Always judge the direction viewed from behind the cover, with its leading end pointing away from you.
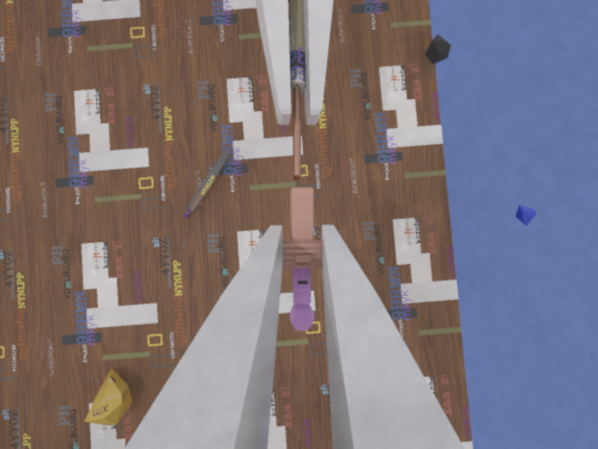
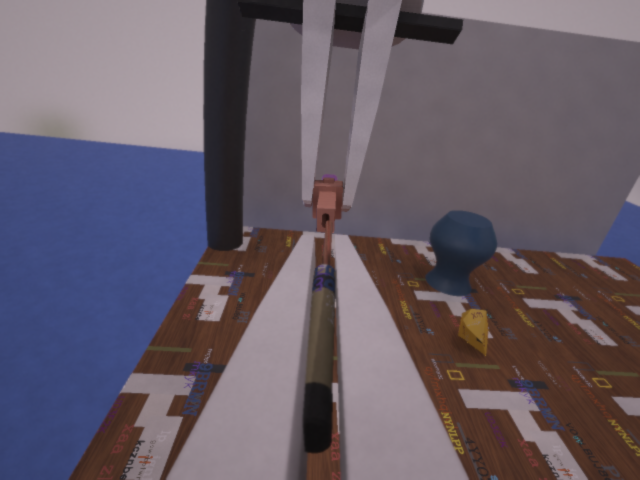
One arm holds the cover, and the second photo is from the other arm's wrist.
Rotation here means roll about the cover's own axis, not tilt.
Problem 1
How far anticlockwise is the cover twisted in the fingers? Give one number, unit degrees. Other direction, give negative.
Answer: -4.8
